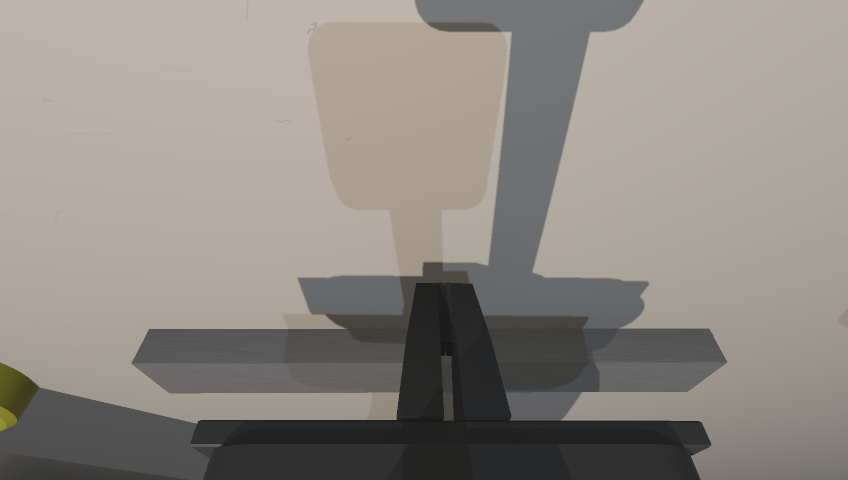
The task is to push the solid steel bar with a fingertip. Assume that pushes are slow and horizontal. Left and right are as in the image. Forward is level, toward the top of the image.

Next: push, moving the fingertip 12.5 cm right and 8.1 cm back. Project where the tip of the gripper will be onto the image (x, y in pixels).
(686, 381)

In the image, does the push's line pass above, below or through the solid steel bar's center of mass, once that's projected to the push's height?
Above it

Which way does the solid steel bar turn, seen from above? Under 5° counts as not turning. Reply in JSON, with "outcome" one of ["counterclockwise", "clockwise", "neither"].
{"outcome": "clockwise"}
